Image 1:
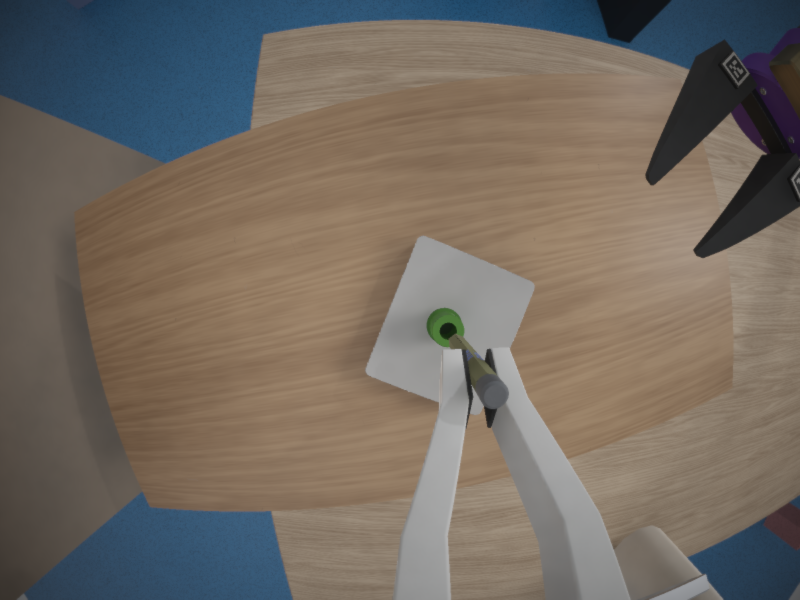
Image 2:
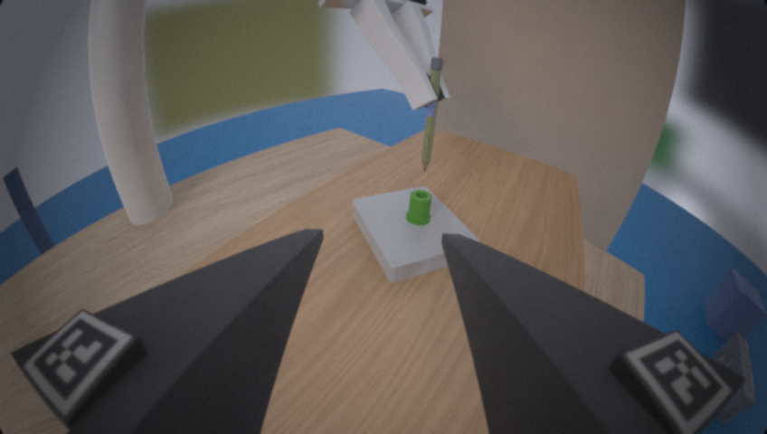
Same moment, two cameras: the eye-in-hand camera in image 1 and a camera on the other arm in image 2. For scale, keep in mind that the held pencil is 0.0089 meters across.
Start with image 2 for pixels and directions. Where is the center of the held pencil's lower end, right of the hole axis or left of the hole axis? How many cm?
Left, 0.02 cm
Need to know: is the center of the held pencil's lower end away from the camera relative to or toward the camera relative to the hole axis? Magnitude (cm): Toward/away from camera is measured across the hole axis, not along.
Toward, 0.01 cm
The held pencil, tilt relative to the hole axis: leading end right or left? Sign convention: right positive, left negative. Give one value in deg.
+0.1
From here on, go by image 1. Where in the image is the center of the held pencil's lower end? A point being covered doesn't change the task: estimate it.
(453, 338)
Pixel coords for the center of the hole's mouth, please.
(448, 331)
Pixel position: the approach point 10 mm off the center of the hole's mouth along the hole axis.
(450, 333)
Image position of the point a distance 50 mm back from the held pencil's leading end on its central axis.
(468, 358)
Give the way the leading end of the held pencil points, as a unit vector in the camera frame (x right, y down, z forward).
[0.02, -0.07, 1.00]
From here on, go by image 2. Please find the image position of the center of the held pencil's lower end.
(424, 171)
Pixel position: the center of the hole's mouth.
(421, 195)
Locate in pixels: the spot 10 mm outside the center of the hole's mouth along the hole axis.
(422, 185)
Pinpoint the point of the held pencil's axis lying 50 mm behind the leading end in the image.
(431, 116)
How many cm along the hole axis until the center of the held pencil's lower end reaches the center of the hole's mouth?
2.46 cm
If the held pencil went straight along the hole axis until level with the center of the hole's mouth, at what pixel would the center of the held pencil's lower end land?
(421, 195)
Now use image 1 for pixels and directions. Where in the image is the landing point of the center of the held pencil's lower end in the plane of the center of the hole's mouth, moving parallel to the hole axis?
(448, 331)
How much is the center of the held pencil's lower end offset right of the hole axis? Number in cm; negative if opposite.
+0.02
